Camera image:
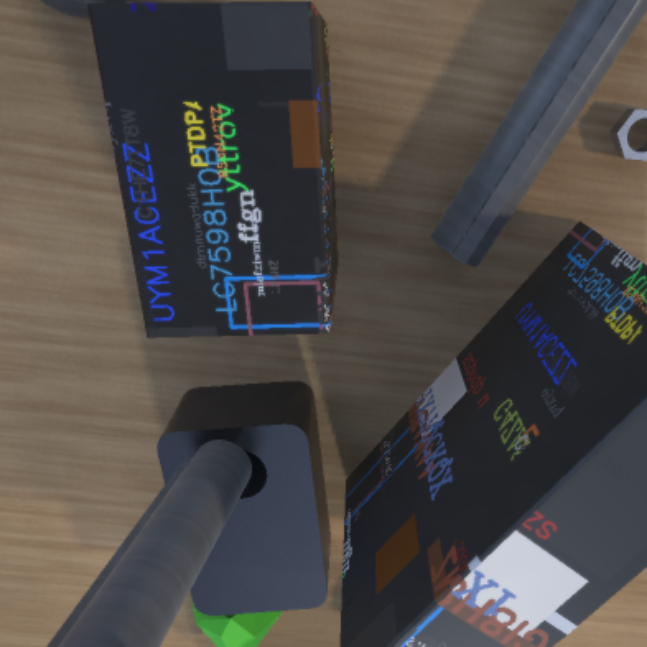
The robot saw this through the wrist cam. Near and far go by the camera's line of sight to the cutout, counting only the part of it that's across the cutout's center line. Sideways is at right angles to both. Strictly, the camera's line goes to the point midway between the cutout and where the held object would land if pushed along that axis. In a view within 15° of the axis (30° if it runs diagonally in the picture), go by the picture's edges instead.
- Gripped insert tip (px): (223, 465)
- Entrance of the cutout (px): (238, 474)
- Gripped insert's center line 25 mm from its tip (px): (180, 534)
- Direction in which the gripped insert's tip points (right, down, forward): [0.09, -0.44, 0.89]
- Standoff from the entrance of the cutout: 4.5 mm
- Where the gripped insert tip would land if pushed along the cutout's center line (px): (227, 455)
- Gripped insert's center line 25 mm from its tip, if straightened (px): (199, 534)
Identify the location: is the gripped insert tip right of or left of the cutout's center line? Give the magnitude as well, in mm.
3.6 mm left
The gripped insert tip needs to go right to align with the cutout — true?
Yes
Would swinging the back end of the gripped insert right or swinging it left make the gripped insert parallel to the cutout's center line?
Right
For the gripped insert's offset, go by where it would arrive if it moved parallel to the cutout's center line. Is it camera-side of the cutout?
Yes.
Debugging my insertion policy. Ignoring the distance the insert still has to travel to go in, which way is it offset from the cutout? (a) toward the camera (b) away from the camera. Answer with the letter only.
a
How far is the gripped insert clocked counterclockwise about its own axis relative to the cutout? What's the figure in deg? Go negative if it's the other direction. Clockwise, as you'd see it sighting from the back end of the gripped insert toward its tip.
-3
